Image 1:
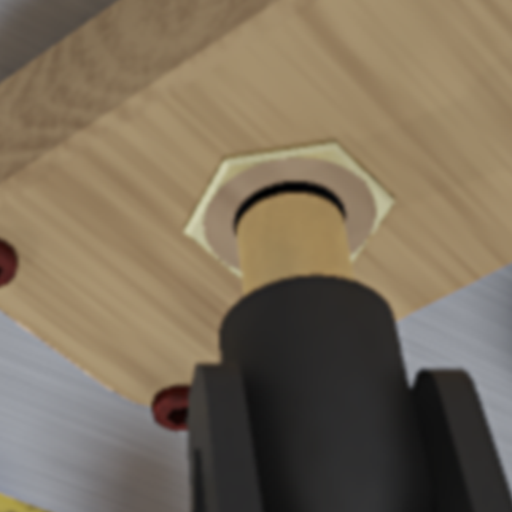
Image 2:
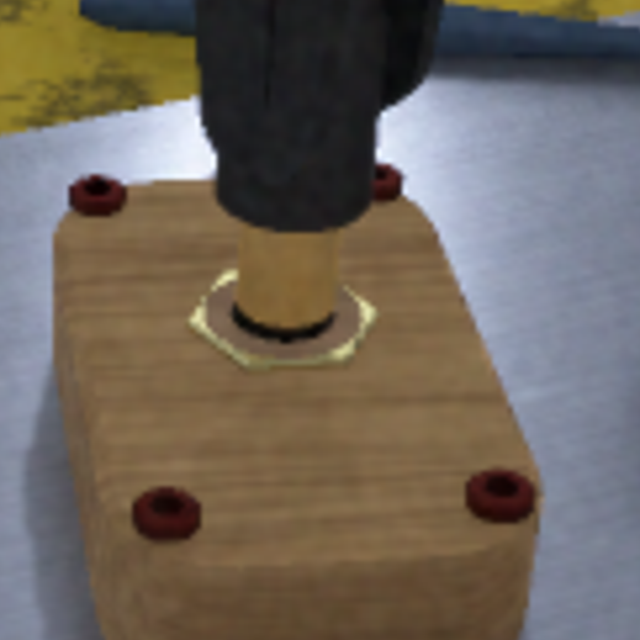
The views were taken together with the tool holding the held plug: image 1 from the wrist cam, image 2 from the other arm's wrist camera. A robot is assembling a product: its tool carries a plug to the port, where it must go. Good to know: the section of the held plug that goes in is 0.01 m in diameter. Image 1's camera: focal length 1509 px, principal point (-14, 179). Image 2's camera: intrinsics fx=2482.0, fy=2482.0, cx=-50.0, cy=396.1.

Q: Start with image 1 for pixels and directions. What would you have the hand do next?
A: It's lined up and straight, so guide it straight in.
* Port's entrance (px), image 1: (289, 220)
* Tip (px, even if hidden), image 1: (288, 220)
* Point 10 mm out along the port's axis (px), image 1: (302, 299)
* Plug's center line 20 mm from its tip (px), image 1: (315, 387)
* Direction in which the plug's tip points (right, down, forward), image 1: [0.03, -0.69, 0.72]
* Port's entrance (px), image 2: (282, 314)
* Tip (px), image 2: (284, 312)
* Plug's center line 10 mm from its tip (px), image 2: (290, 228)
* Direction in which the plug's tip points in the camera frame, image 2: [0.02, 0.82, 0.57]
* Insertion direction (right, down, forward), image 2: [0.02, 0.82, 0.57]
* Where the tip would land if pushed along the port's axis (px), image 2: (284, 314)
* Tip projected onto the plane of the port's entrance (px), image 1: (288, 219)
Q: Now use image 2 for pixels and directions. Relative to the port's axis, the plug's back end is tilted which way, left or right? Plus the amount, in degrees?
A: 0.3 deg right
